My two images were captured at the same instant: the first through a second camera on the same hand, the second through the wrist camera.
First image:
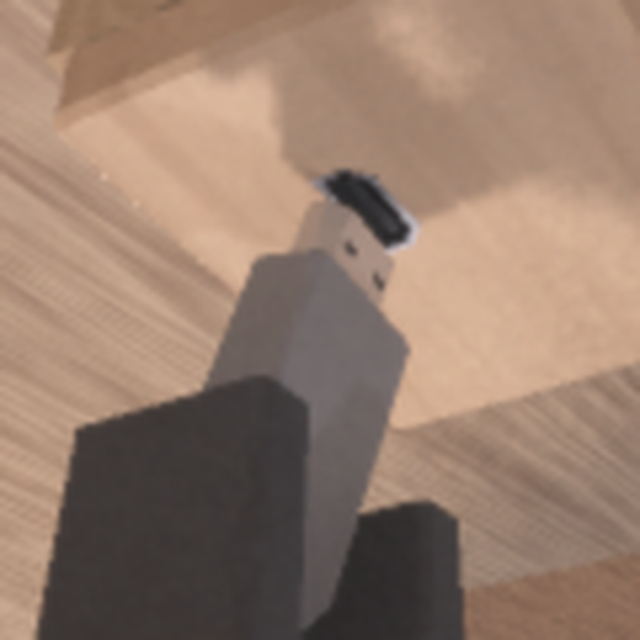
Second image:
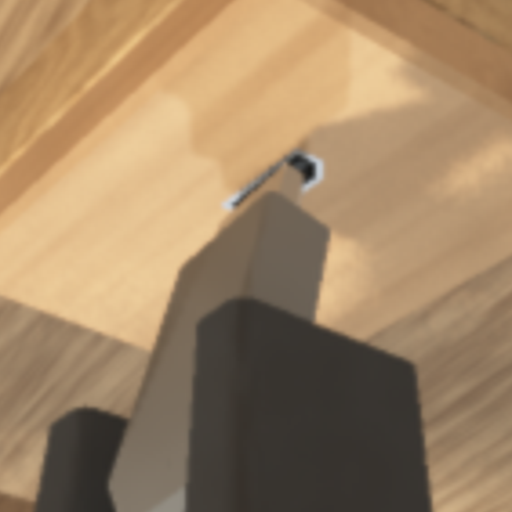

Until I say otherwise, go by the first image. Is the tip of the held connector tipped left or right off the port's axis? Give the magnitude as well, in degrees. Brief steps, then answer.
Tip at x=358, y=236
10 mm back along its center line: x=332, y=309
If it were straight, that would be at x=357, y=310
The difference has a component of 24.9 px left
At about 9.3 px/mm, that's 24.9 / 9.3 = 2.7 mm
Its back end leans asin(2.7 / 10) = 16° that way, so its tip points right
Answer: Right, 16°
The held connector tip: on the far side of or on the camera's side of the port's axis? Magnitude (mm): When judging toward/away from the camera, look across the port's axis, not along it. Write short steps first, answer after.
The first image: tip at x=358, y=236, port at x=372, y=210
The second image: tip at x=266, y=201, port at x=277, y=187
Let g be the gap along the axis, d the offset away from the first image's camera, and s the offset to the right in the first image
s ≈ -1.6 mm
In the first image it looks 3.0 mm out along the axis: 0.78 g + 0.62 d = 3.0
In the second image it looks -1.4 mm across the axis (right is positive): -0.92 d + 0.39 s = -1.4
Solving: g = 3.2 mm, d = 0.8 mm
Answer: Far side, 0.8 mm
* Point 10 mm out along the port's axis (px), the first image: x=372, y=282
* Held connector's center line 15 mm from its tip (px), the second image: x=244, y=284
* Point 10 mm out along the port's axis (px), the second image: x=276, y=252
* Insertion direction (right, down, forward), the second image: [0.01, -0.74, 0.68]
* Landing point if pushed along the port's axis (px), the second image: x=267, y=181
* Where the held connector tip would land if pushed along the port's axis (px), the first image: x=358, y=215
